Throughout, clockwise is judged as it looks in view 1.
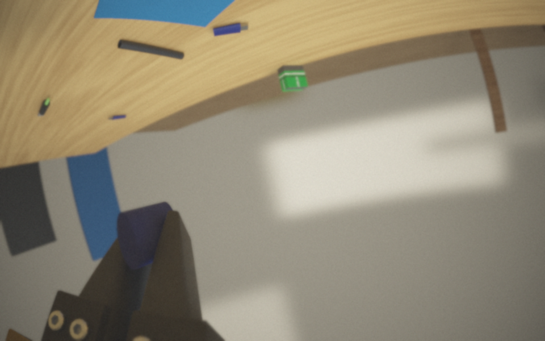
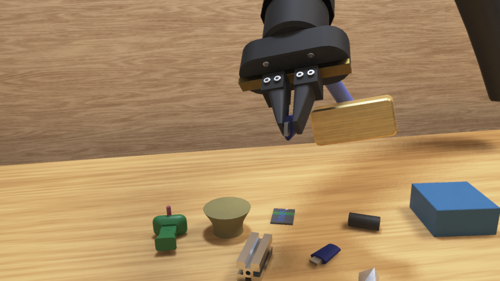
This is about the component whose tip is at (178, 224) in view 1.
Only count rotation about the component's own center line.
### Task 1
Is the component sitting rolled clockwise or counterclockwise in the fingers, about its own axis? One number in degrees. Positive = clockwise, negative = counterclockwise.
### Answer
-11

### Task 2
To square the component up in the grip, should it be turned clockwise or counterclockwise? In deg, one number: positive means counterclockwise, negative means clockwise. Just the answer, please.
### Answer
-11
